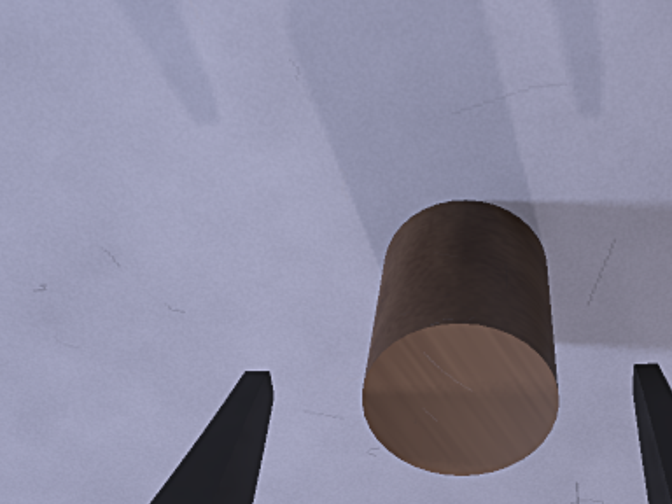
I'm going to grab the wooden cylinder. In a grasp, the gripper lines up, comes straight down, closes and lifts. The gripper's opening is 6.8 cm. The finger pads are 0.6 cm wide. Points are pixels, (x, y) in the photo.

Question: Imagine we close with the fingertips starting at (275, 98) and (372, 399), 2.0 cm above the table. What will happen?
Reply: A finger catches its edge, and pushes it aside.
